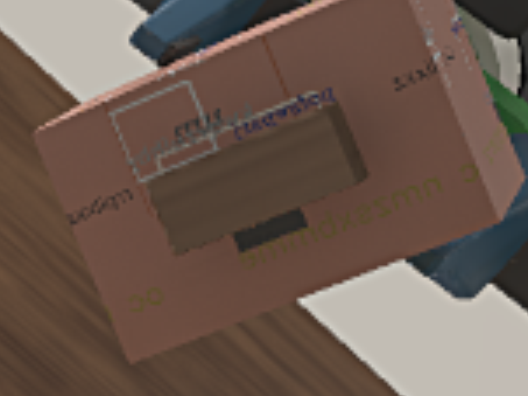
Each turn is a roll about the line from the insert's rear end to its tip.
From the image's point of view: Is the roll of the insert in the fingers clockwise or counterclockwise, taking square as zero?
clockwise
